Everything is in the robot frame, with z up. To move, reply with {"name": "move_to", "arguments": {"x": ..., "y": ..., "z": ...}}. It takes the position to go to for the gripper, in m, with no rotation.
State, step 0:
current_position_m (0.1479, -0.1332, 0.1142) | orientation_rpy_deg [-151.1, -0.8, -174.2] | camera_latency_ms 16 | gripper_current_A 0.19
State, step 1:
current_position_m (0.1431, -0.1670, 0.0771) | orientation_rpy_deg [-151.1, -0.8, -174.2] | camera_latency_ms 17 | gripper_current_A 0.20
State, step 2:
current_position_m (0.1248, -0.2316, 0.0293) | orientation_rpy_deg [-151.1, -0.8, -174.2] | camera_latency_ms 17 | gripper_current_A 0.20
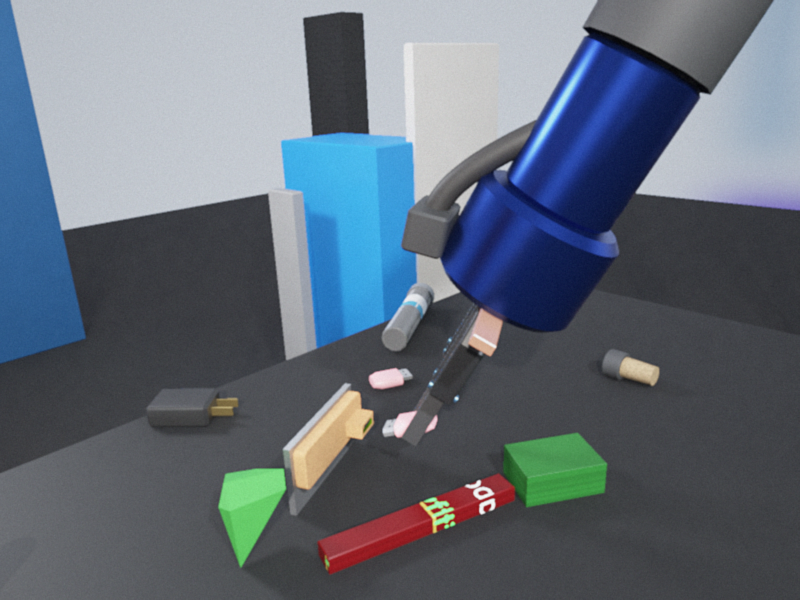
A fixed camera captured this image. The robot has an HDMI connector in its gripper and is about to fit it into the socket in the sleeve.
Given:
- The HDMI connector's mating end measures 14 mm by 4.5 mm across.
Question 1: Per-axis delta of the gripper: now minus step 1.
(-0.0183, -0.0646, -0.0478)
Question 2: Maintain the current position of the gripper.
{"name": "move_to", "arguments": {"x": 0.1248, "y": -0.2316, "z": 0.0293}}
